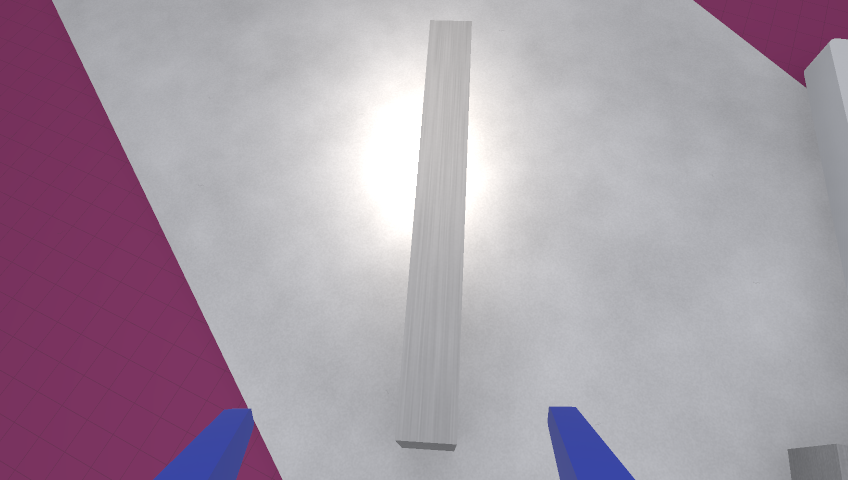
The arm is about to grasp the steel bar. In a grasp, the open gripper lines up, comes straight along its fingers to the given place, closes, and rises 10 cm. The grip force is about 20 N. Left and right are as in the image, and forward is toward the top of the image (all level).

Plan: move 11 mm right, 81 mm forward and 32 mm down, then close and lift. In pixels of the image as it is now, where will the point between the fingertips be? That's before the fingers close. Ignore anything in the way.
[436, 206]

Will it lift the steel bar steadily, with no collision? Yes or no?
Yes
